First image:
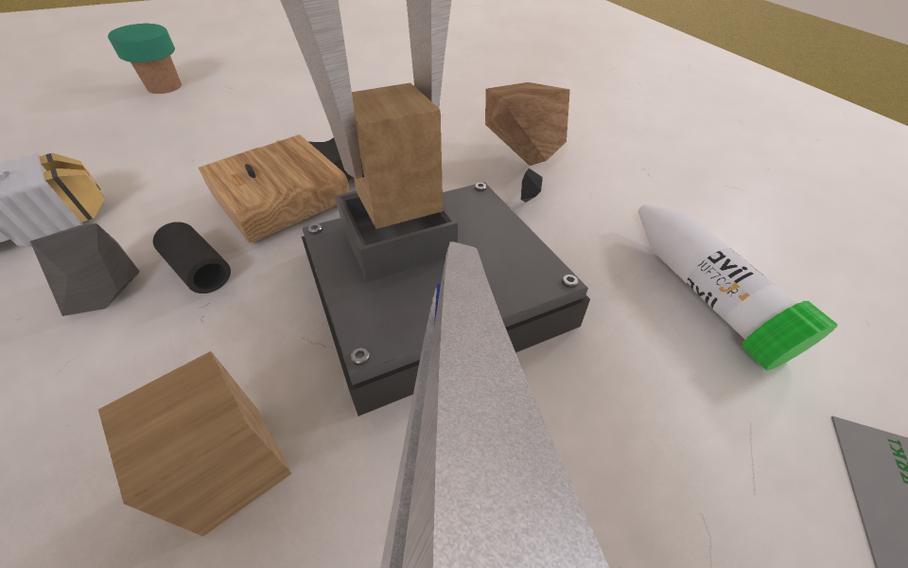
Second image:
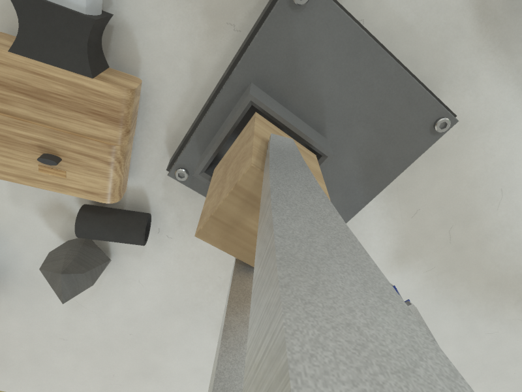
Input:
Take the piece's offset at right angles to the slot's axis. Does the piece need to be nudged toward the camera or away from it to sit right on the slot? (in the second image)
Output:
Away from it
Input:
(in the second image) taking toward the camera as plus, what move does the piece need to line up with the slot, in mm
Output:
-3 mm
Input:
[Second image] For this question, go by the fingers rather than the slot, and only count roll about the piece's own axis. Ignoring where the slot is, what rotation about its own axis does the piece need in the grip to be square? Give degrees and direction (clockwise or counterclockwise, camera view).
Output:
21° counterclockwise
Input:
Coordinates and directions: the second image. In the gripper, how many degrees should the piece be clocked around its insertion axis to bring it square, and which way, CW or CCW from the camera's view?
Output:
21° CCW
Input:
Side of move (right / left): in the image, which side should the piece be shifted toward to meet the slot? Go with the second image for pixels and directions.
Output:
Left
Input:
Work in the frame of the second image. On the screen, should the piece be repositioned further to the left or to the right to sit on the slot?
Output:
It should be repositioned further to the left.
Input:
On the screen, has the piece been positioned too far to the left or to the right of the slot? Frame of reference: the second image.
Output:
It has been positioned too far to the right.
